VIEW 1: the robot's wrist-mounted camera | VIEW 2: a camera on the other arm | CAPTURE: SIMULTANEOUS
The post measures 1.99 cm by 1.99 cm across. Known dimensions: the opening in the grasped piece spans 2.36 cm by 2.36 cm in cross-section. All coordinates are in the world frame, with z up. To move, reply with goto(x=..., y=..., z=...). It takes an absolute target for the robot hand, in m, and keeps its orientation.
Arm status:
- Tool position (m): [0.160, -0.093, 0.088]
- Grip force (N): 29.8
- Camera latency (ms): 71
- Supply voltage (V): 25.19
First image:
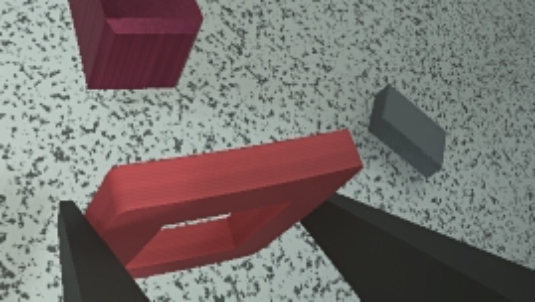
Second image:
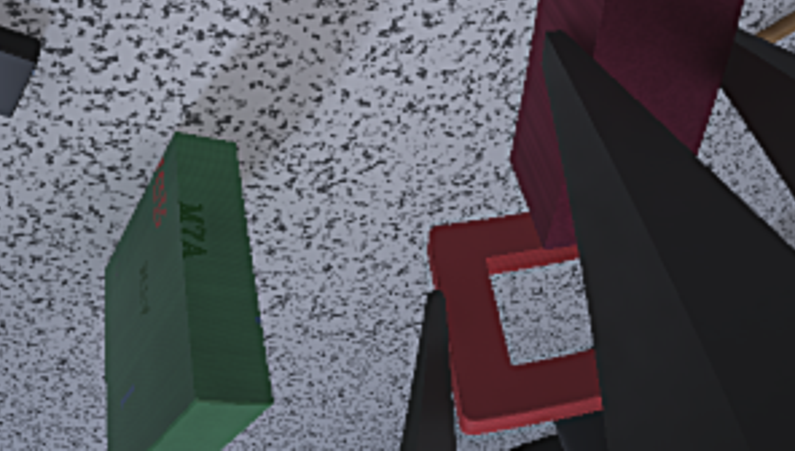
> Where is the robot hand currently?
[0.160, -0.093, 0.088]
